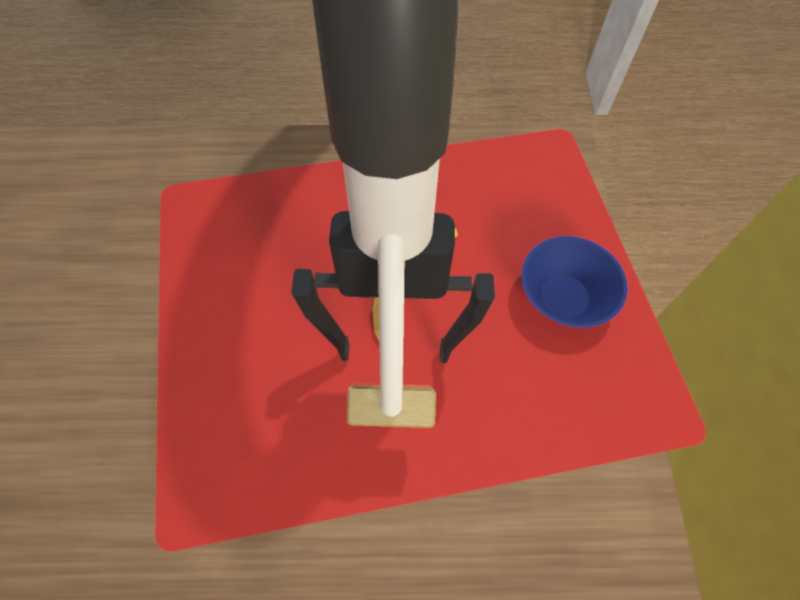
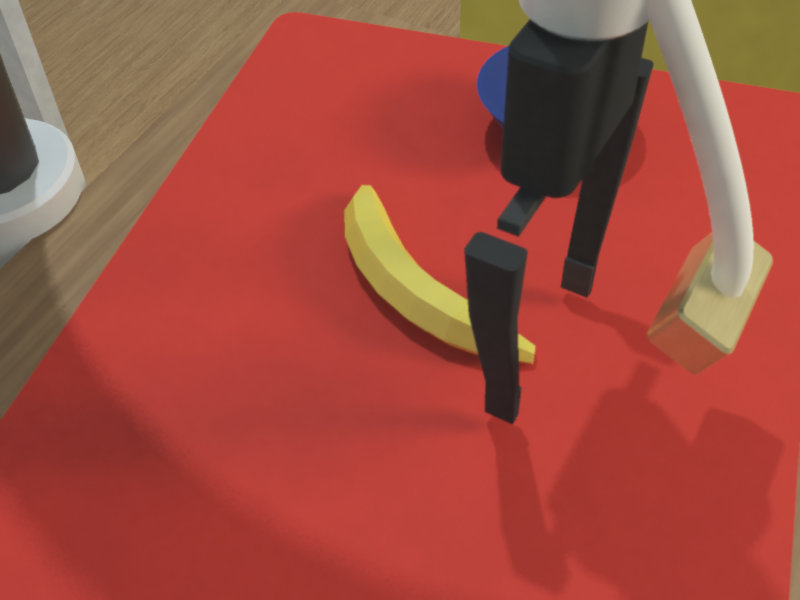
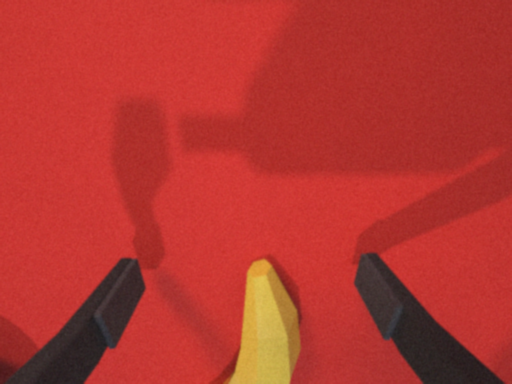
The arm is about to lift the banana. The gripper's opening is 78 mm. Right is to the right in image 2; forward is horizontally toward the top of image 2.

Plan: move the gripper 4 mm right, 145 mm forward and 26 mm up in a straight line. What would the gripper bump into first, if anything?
The banana
